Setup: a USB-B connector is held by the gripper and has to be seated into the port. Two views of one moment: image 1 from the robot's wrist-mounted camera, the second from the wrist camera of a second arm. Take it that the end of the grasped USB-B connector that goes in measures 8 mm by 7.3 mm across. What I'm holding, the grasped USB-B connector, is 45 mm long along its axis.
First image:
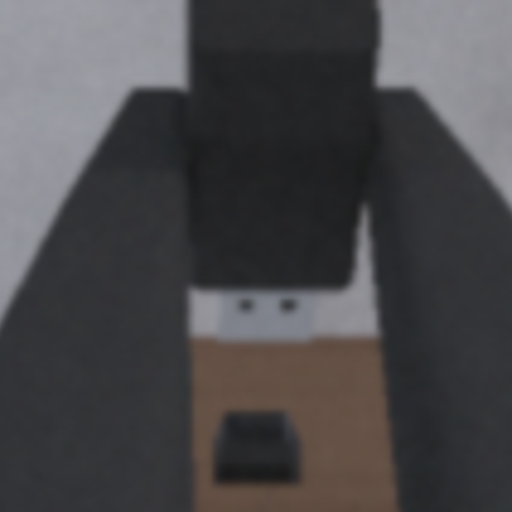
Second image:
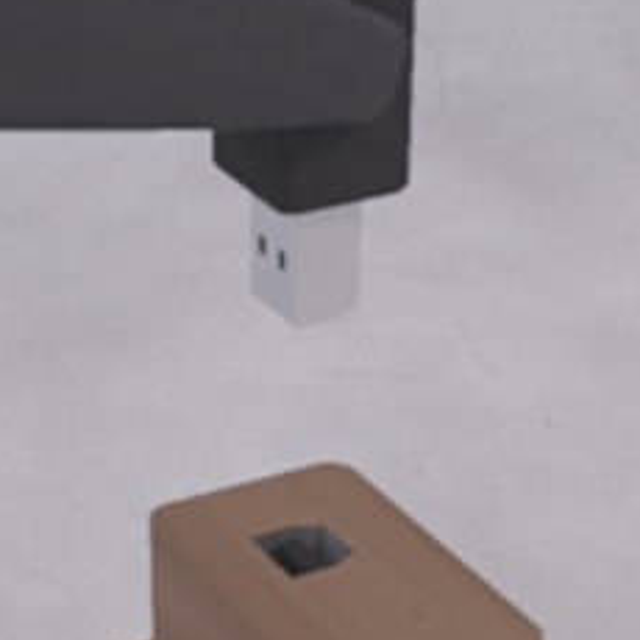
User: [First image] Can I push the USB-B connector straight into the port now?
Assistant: Yes. It's lined up and straight, so guide it straight in.
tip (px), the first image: [263, 304]
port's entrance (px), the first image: [256, 447]
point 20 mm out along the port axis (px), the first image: [263, 336]
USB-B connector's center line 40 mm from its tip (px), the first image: [281, 18]
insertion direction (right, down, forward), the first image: [0.00, 0.67, 0.74]
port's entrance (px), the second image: [305, 548]
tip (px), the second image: [307, 303]
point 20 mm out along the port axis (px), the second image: [307, 357]
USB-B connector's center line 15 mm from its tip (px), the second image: [310, 145]
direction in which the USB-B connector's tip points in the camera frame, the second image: [-0.03, 0.84, 0.55]
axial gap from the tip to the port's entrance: 25 mm
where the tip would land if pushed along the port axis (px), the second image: [304, 547]
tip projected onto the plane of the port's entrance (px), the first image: [255, 448]
